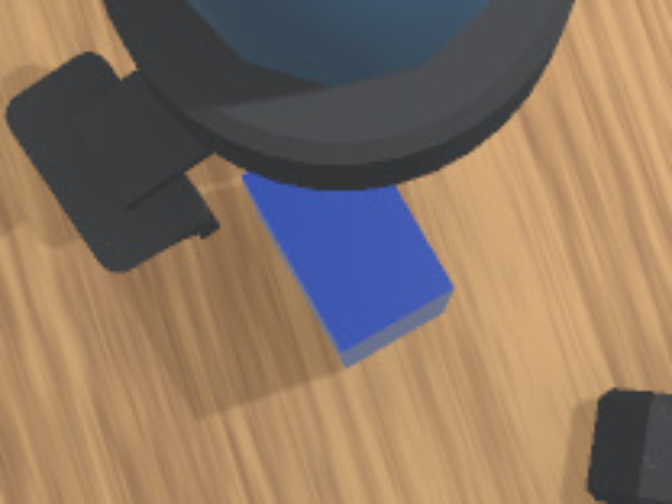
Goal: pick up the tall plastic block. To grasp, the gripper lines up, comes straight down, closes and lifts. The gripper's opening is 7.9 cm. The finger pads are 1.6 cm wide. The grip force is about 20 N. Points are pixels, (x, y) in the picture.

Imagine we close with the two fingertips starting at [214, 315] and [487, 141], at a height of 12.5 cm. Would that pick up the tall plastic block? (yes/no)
no
